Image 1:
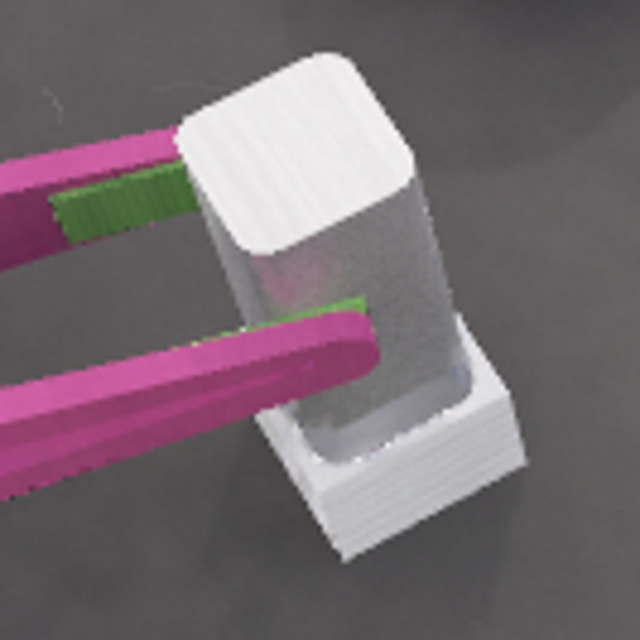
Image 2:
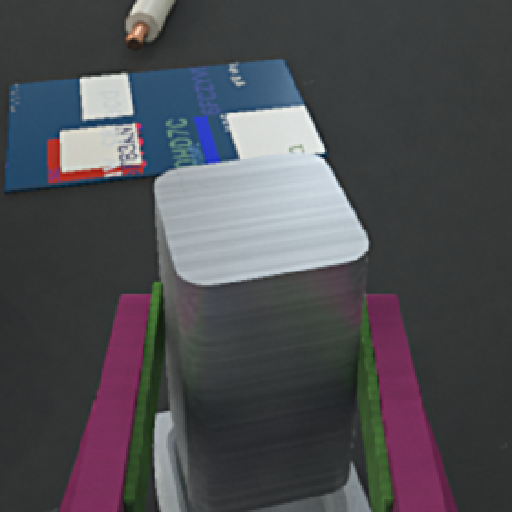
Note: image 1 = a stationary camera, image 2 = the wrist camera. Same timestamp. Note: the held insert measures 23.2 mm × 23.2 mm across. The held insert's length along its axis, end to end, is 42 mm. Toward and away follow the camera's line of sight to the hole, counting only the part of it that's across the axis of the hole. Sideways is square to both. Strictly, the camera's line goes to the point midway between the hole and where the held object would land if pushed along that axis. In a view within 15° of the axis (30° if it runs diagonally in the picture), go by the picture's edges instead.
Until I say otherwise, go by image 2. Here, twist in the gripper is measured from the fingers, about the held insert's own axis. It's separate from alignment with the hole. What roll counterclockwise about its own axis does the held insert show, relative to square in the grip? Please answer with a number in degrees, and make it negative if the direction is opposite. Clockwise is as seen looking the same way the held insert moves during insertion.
14
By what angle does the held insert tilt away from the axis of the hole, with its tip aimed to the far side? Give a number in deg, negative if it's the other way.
0
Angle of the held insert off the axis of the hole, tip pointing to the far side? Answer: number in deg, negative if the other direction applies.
0
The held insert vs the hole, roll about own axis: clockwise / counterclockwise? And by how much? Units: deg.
0 degrees
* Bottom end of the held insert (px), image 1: (354,335)
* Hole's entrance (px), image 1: (364,365)
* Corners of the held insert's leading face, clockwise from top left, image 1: (236,313), (392,234), (474,358), (316,441)
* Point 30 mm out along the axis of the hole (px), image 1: (324,240)
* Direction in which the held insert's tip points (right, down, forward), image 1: [0.01, 0.49, 0.87]
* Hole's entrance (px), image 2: (257,469)
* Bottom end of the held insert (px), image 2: (257,437)
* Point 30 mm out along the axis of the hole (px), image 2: (257,324)
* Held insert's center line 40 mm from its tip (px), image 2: (256,223)
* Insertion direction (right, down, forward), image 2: [0.00, 0.85, 0.53]
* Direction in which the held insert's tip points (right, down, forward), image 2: [0.00, 0.85, 0.53]
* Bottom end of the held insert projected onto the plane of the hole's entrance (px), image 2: (257,470)
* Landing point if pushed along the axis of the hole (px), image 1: (364,364)
